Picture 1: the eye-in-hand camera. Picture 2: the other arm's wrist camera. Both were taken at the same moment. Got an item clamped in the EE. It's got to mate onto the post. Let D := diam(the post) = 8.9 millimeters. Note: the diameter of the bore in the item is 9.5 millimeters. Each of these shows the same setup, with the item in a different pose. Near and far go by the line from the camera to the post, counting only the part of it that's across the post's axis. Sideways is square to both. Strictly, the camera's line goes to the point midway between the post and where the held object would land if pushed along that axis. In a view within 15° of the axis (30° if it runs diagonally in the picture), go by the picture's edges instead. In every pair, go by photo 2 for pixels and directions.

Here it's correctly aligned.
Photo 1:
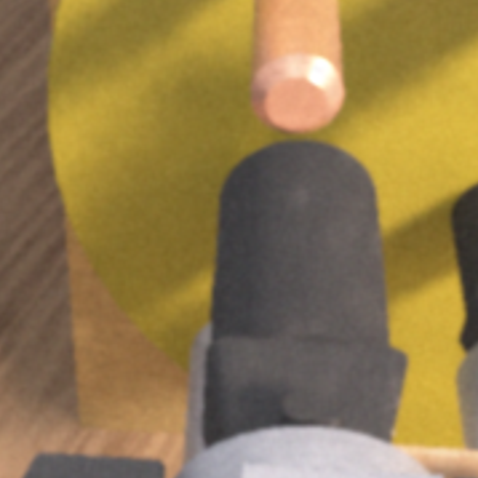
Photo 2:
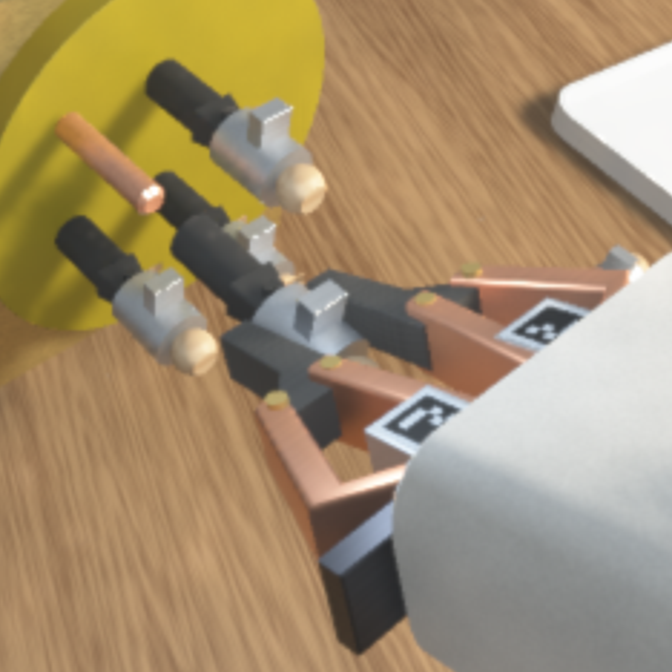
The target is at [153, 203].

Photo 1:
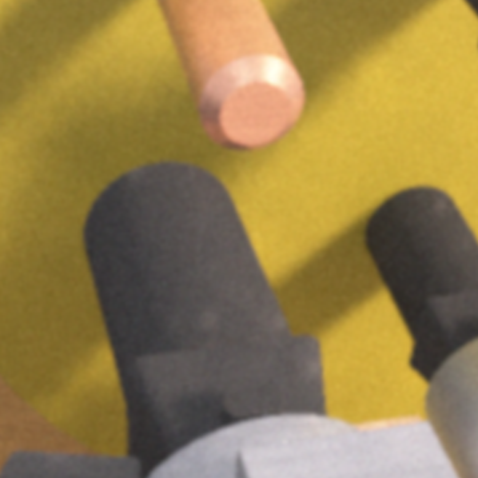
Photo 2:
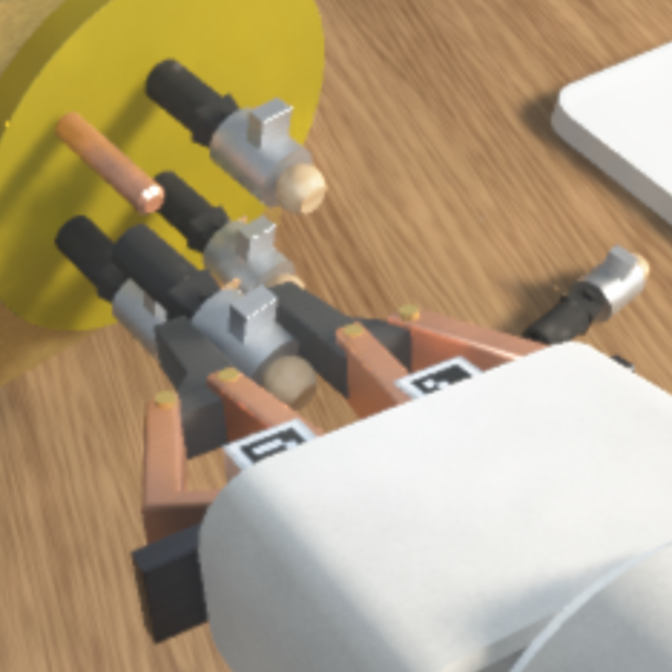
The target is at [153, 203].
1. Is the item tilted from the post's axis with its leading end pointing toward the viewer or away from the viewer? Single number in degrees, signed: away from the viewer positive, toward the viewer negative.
-1
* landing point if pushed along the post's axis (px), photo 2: [129, 244]
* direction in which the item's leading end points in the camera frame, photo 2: [-0.66, -0.58, 0.48]
